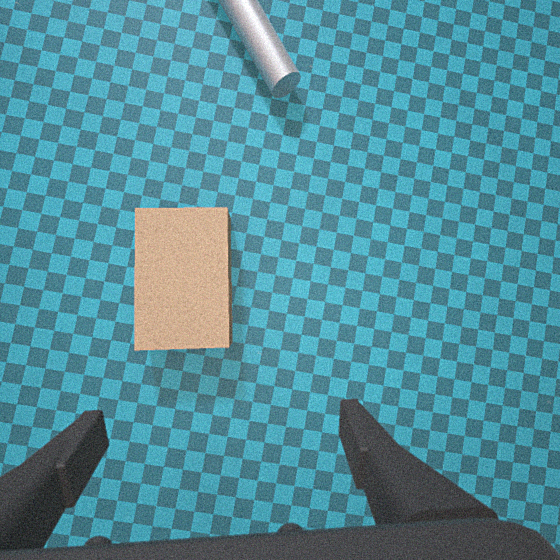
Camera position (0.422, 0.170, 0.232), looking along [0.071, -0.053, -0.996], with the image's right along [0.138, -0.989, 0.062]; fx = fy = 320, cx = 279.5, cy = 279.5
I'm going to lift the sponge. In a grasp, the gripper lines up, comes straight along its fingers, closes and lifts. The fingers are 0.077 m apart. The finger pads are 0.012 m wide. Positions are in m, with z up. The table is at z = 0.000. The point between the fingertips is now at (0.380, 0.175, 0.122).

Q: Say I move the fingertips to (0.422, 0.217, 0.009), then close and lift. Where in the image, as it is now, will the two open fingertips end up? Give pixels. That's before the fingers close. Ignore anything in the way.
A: (134, 291) and (248, 289)

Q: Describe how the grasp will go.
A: It's held firmly, and lifts cleanly.
